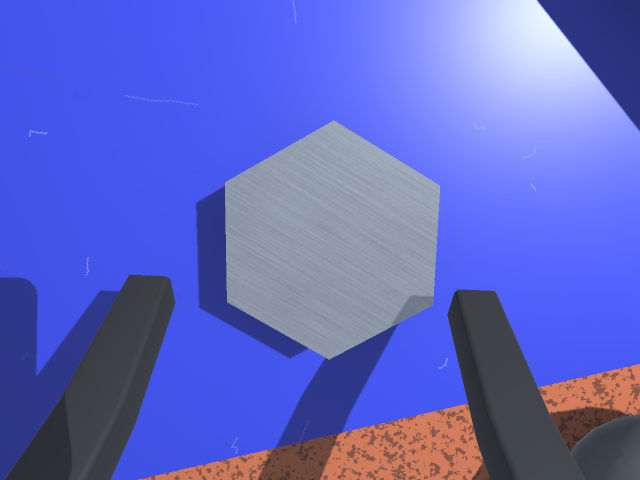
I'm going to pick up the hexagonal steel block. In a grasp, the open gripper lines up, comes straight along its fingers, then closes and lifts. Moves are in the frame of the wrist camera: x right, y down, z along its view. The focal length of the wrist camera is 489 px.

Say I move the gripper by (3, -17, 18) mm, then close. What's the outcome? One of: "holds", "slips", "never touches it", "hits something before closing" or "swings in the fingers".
holds

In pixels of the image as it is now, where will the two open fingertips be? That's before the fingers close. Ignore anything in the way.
(207, 216) and (445, 227)
